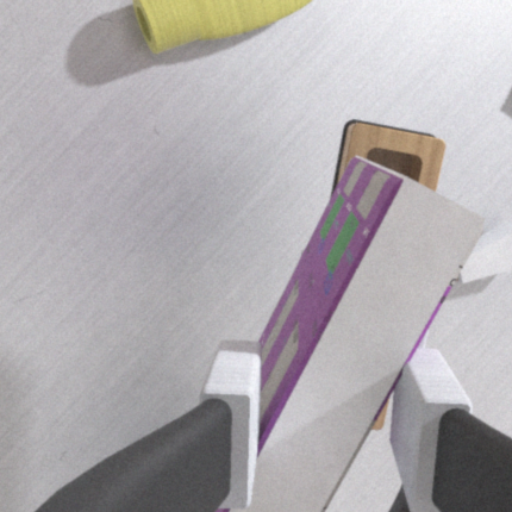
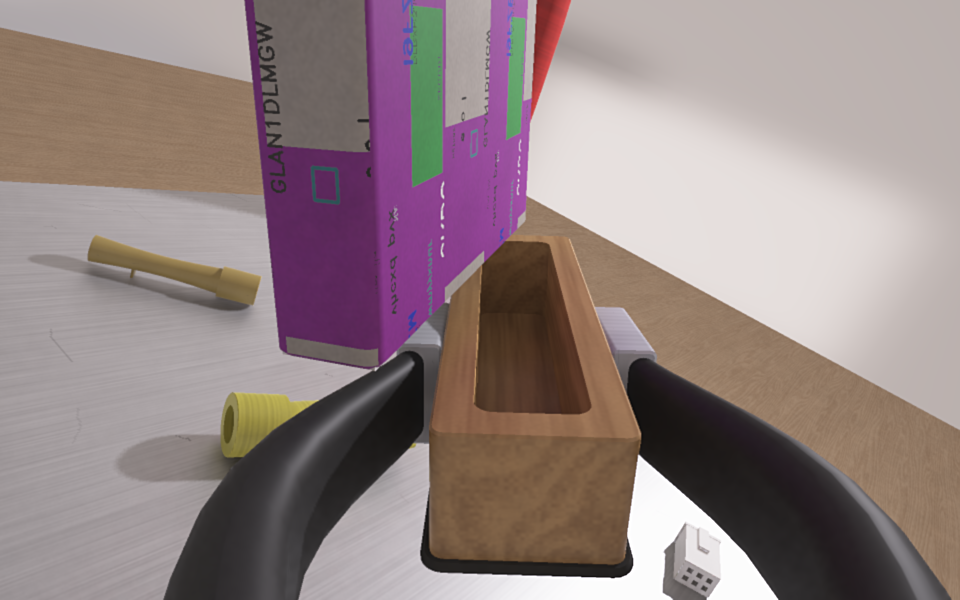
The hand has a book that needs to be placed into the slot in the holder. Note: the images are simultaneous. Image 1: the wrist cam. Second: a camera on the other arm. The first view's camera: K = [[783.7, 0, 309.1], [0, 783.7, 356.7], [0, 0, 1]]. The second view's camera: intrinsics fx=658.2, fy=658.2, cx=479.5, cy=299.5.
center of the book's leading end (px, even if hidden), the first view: [313, 289]
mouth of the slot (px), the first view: [368, 285]
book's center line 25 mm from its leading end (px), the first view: [315, 306]
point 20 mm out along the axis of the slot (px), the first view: [374, 297]
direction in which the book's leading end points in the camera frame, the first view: [-0.01, -0.28, 0.96]
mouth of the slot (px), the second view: [521, 301]
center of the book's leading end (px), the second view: [434, 270]
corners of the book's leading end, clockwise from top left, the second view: [280, 355], [467, 216], [523, 222], [373, 372]
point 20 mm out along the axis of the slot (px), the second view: [526, 209]
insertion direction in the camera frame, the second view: [-0.02, 0.93, 0.38]
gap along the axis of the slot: 7.5 mm
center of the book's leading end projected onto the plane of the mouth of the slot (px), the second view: [434, 305]
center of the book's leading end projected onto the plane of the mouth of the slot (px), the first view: [313, 285]

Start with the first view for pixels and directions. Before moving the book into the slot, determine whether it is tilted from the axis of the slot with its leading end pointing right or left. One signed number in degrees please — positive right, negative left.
0

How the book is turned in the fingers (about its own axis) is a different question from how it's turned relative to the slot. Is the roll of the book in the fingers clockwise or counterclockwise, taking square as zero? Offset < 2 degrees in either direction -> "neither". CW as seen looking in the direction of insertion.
clockwise

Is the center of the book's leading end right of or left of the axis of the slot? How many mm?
18.5 mm left

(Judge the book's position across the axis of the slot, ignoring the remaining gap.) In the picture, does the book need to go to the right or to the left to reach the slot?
It needs to go to the right.

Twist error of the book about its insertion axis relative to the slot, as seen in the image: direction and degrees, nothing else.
clockwise 17°

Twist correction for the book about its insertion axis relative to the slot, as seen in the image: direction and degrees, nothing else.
counterclockwise 17°

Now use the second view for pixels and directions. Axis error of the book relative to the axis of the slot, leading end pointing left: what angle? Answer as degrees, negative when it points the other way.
0
